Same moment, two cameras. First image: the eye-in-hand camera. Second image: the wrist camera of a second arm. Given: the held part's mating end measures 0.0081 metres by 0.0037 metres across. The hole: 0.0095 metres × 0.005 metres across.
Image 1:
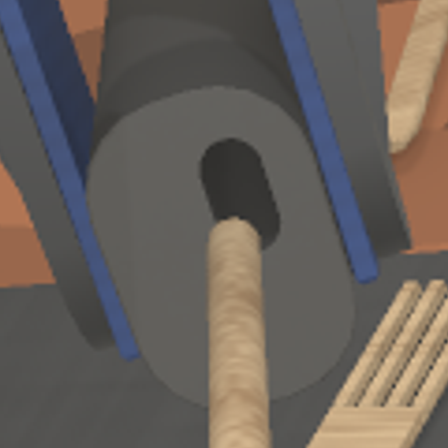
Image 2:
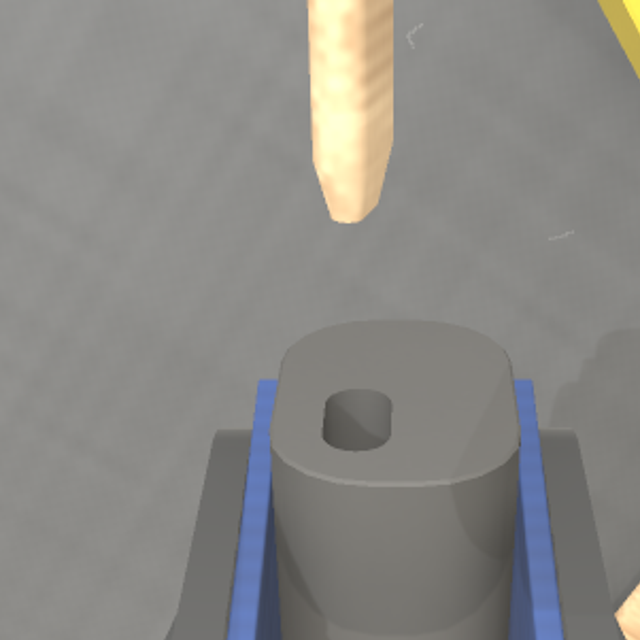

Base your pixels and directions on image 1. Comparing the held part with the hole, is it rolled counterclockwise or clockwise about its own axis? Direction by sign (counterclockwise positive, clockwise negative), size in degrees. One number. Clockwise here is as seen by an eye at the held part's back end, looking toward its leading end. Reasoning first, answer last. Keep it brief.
Across its leading end, its midline runs from (218, 253) to (248, 253)
Matched to the hole, that would run from (219, 258) to (248, 249)
So it's rolled about 18° clockwise
Answer: -18

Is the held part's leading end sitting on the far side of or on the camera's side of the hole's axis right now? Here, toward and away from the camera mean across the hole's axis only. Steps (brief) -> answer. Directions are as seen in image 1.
Image 1: leading end at (233, 253), hole at (240, 197)
Image 2: leading end at (354, 209), hole at (357, 418)
Let g be the gap along the axis, d the offset away from image 1's camera, and s the offset to the right in image 1
s ≈ -0.6 mm
In image 1 it looks 3.9 mm out along the axis: 0.34 g + 0.94 d = 3.9
In image 2 it looks 13.7 mm out along the axis: 0.87 g + 0.46 d + 0.16 s = 13.7
Solving: g = 16.9 mm, d = -2.0 mm
Answer: camera's side

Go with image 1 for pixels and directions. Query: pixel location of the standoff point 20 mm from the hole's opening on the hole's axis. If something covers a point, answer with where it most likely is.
(244, 294)

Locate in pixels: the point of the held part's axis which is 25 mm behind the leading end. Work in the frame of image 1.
(237, 397)

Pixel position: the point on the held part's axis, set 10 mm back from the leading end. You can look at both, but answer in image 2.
(352, 52)

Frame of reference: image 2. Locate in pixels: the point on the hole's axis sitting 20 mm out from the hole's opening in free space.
(353, 151)

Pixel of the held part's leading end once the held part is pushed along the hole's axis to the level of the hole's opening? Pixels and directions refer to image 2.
(358, 431)

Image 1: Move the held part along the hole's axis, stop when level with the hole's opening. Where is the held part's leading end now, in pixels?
(231, 175)

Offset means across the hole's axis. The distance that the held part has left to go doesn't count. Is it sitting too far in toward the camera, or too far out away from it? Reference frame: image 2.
Too far in toward the camera

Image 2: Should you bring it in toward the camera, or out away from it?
Out away from it
